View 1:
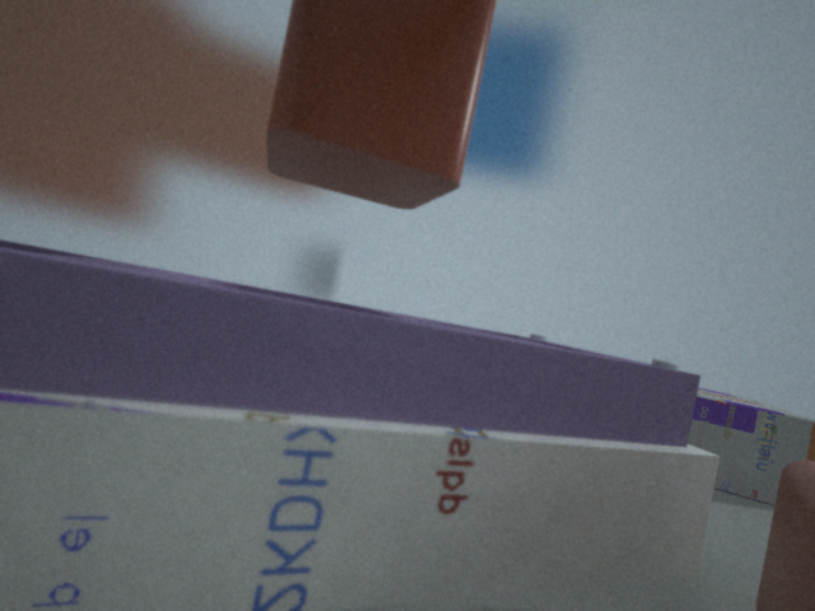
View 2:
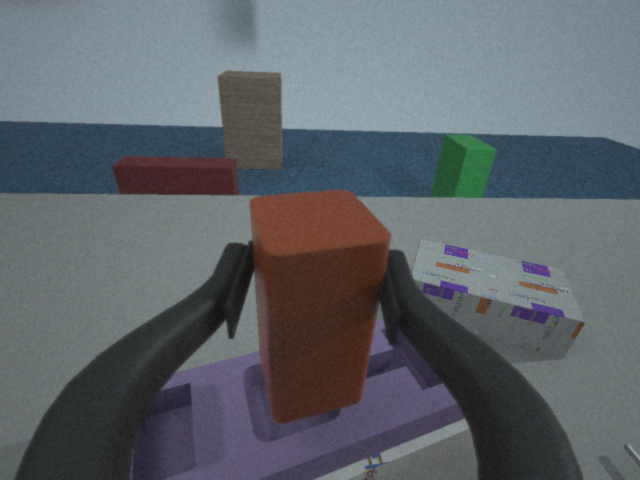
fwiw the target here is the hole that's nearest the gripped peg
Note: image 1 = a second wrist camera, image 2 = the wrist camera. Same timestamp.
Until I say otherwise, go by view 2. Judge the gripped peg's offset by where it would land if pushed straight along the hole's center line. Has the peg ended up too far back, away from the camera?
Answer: No
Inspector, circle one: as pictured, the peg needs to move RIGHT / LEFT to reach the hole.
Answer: Left
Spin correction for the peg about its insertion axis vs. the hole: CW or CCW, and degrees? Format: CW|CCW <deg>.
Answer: CCW 3.5
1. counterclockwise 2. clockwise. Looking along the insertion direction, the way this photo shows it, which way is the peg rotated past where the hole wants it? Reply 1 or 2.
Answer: 2
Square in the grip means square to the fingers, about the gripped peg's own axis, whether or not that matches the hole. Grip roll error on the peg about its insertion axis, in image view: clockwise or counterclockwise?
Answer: counterclockwise
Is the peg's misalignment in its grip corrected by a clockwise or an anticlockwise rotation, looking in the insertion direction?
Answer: Clockwise
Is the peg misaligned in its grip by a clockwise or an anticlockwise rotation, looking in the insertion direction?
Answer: Anticlockwise
